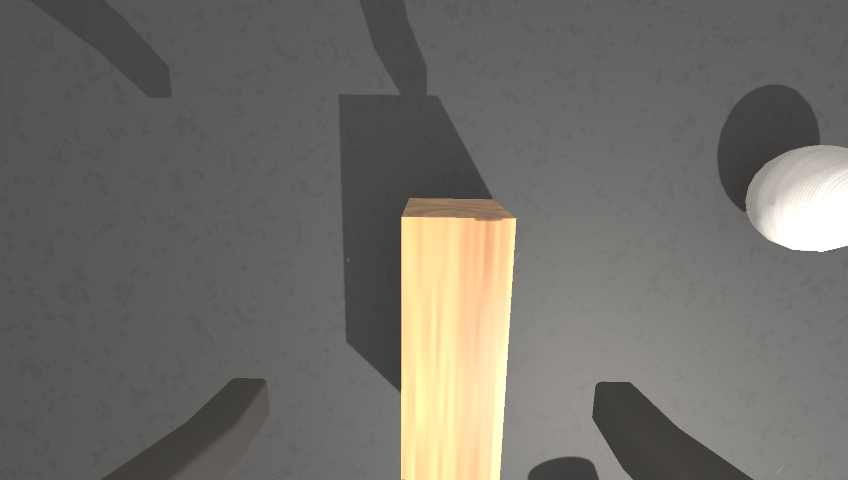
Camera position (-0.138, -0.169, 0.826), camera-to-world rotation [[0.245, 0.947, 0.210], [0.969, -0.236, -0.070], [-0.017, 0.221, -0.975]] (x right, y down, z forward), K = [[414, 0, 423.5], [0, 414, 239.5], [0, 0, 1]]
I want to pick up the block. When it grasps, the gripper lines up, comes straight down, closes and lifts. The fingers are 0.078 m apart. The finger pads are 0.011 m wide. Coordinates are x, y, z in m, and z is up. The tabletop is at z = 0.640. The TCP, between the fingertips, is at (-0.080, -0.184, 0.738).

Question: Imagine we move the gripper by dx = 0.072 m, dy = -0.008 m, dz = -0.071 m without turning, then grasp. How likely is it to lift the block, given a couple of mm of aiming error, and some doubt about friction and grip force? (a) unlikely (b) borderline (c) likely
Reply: a

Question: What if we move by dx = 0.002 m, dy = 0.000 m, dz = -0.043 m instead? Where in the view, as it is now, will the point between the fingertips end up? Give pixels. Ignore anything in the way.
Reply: (431, 330)

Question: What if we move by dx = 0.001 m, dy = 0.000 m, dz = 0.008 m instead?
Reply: (430, 425)

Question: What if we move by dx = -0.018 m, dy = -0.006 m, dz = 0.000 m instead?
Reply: (386, 340)

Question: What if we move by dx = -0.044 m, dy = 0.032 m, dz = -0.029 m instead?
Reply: (504, 179)

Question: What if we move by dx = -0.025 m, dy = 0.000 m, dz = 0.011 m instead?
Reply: (399, 325)

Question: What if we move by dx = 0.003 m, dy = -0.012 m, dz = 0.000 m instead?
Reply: (383, 420)
